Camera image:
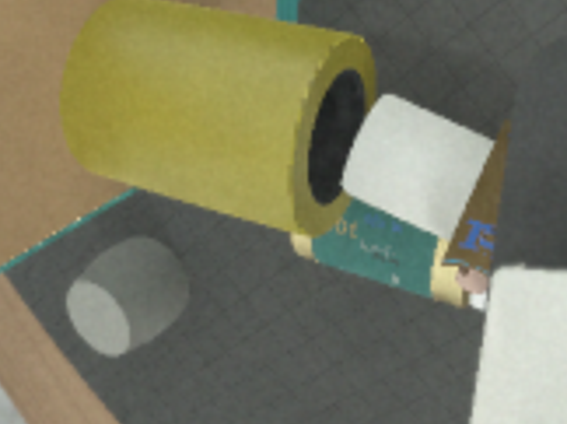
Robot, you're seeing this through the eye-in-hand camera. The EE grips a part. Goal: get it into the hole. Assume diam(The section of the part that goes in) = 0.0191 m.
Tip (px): x=365, y=141
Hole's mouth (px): x=338, y=137
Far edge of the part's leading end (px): x=374, y=142
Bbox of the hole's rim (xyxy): [310, 74, 363, 200]
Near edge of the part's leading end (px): x=354, y=141
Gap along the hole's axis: 2.5 mm
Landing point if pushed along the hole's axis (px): x=352, y=139

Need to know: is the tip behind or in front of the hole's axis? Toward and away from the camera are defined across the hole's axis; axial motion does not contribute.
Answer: Behind

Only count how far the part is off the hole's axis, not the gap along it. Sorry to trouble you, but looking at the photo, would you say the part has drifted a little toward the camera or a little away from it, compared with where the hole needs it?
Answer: away

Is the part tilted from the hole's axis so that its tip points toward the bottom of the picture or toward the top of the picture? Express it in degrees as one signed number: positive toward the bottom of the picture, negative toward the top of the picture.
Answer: -12

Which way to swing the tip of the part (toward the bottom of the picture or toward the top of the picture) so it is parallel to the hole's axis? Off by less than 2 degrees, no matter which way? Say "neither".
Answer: Down

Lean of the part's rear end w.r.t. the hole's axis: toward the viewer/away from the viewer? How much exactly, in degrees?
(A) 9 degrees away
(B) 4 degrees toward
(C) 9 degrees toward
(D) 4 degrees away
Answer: A

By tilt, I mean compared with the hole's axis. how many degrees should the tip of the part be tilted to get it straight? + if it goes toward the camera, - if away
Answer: -9°
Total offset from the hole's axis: 6.8 mm
